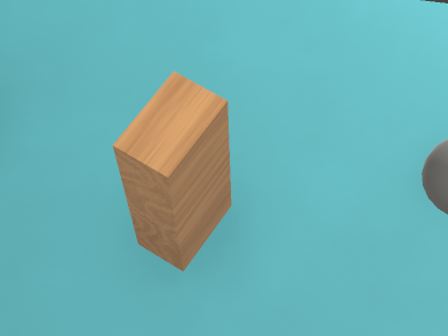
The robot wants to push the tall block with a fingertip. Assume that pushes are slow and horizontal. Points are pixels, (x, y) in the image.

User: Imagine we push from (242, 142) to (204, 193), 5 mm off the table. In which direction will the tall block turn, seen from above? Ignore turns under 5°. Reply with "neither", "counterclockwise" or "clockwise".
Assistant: neither
